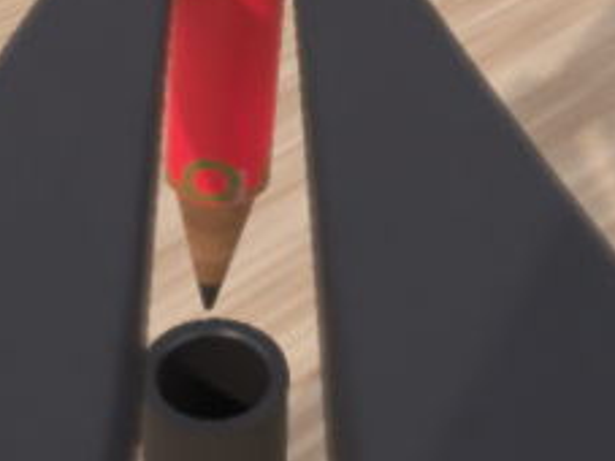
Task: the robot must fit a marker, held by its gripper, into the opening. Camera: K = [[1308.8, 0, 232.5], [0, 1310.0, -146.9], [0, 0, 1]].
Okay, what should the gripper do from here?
Tilt the marker's back end 4° left and 3° towards the camera, pivoting on its bottom. Shift the marker 0.05 cm right and 0.22 cm towards the camera. Then guide it straight in.
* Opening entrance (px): [213, 373]
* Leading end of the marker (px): [208, 307]
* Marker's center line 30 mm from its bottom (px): [223, 75]
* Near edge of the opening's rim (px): [214, 417]
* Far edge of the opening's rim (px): [213, 331]
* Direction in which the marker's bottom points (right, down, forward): [-0.06, 0.93, 0.36]
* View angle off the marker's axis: 50°
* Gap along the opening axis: 0.76 cm
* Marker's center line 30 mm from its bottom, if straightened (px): [206, 82]
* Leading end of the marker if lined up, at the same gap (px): [213, 321]
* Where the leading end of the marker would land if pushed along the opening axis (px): [208, 358]
